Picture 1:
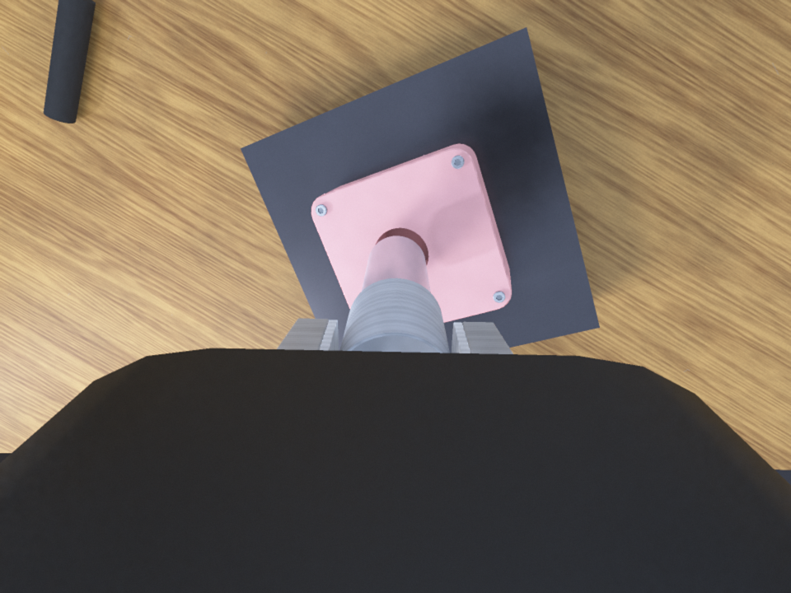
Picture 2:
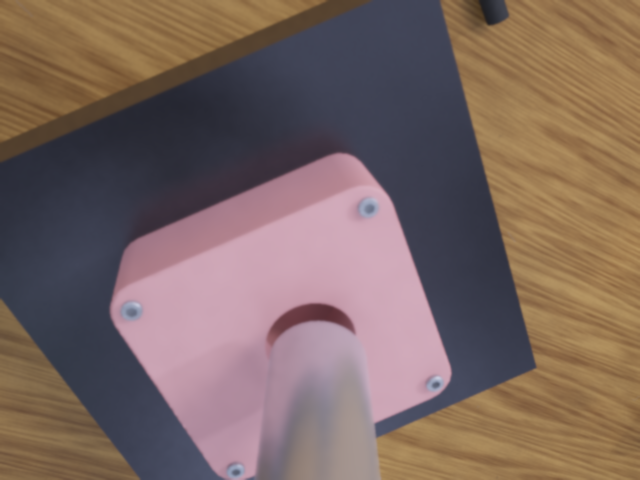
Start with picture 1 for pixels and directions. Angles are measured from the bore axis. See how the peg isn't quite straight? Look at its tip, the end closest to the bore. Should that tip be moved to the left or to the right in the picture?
Right
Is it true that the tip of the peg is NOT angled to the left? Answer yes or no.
no
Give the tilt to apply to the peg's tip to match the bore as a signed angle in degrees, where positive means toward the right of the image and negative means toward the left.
+11°
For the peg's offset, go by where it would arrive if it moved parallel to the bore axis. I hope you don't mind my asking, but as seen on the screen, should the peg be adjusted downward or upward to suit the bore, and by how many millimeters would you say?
Upward, 1 mm
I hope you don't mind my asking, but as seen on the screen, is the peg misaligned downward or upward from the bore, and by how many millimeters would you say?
Downward, 1 mm
